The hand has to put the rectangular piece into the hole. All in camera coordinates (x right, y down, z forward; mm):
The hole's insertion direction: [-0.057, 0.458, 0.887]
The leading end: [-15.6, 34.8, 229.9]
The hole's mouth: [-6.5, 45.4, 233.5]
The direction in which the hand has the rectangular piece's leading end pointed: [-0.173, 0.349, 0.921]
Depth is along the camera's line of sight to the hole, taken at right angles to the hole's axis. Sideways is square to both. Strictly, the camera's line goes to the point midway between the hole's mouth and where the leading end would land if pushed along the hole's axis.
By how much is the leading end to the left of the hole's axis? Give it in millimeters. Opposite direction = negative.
+9.7
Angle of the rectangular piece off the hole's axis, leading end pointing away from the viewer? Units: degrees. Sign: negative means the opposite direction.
+6
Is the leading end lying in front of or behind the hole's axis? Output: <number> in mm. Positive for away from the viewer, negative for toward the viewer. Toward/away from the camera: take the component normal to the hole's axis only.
+7.5
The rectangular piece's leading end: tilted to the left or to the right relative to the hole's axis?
Left
